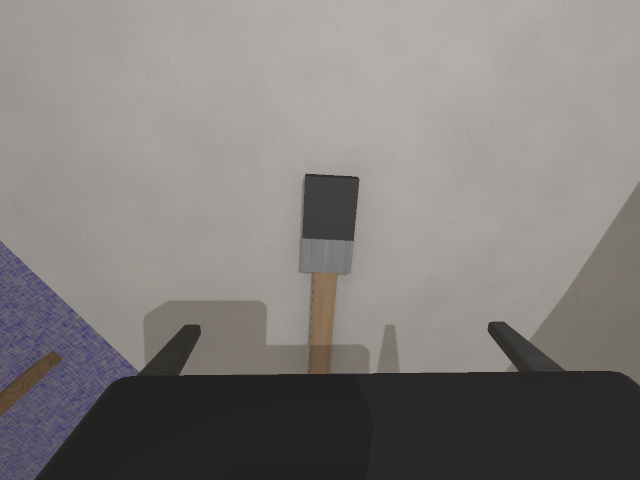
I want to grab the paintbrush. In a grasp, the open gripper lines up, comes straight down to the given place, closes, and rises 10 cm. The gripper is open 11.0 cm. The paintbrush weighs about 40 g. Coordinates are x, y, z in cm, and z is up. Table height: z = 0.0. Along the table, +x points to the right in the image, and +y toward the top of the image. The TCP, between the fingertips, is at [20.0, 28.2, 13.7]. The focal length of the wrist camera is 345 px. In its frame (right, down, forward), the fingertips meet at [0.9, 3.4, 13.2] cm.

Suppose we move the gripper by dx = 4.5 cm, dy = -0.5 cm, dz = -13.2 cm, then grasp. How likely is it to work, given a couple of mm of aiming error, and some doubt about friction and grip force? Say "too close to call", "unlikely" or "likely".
unlikely

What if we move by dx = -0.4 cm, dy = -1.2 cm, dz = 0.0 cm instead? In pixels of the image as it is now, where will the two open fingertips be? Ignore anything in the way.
[194, 356] and [473, 353]

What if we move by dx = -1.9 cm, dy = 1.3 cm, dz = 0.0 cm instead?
[144, 299] and [442, 296]

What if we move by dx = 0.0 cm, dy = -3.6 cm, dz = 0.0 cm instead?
[210, 404] and [474, 401]

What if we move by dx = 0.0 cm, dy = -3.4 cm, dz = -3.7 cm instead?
[231, 345] and [443, 342]
